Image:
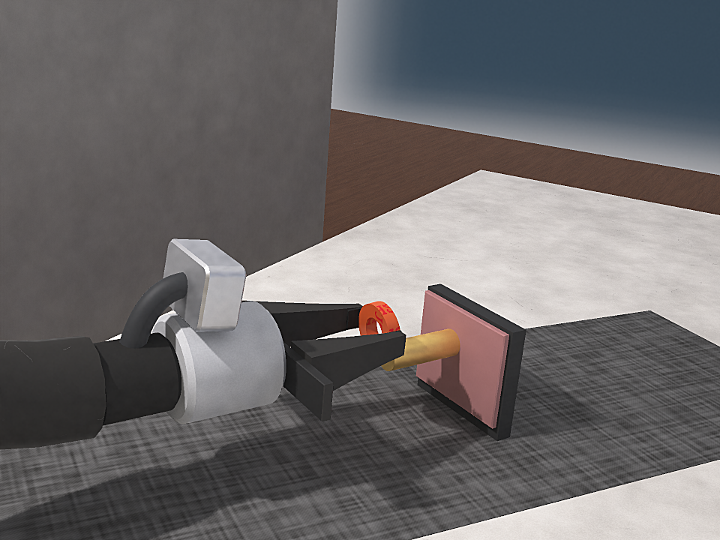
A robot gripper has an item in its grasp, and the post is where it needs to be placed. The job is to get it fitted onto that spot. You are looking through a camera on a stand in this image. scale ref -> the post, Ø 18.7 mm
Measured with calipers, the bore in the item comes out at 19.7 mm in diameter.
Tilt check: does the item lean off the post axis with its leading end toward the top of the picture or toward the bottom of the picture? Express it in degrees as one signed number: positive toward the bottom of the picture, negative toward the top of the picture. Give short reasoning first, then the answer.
Leading end at x=385, y=329
10 mm back along its center line: x=371, y=333
If it were straight, that would be at x=372, y=332
The difference has a component of 0.9 px toward the bottom of the picture
At about 1.59 px/mm, that's 0.9 / 1.59 = 0.6 mm
Its back end leans asin(0.6 / 10) = 3° that way, so its leading end points toward the top of the picture
Answer: -3
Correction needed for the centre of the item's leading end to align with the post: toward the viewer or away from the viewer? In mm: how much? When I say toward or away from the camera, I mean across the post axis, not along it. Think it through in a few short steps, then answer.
Leading end at x=385, y=329, post at x=386, y=357
Gap along the axis ≈ 3.3 mm
Pushed straight on, it lands at x=389, y=328
Its miss has a component of 9.3 px toward the viewer
Scale that way ≈ 0.87 px/mm
Offset = 9.3 / 0.87 = 10.7 mm
Answer: away, 10.7 mm
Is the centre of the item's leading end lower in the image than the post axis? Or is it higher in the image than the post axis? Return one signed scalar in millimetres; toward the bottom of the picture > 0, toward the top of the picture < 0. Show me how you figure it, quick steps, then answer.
Leading end at x=385, y=329, post at x=386, y=357
Gap along the axis ≈ 3.3 mm
Pushed straight on, it lands at x=389, y=328
Its miss has a component of 27.0 px toward the top of the picture
Scale that way ≈ 1.57 px/mm
Offset = 27.0 / 1.57 = 17.2 mm
Answer: -17.2
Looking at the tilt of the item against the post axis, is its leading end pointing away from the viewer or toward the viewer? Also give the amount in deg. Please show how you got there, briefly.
Leading end at x=385, y=329
10 mm back along its center line: x=371, y=333
If it were straight, that would be at x=372, y=332
The difference has a component of 0.6 px away from the viewer
At about 0.86 px/mm, that's 0.6 / 0.86 = 0.7 mm
Its back end leans asin(0.7 / 10) = 4° that way, so its leading end points toward the viewer
Answer: toward, 4°
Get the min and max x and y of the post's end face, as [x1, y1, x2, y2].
[377, 342, 394, 371]
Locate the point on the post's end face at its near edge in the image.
x=393, y=355
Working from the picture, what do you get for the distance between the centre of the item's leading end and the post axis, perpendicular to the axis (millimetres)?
20.3 mm
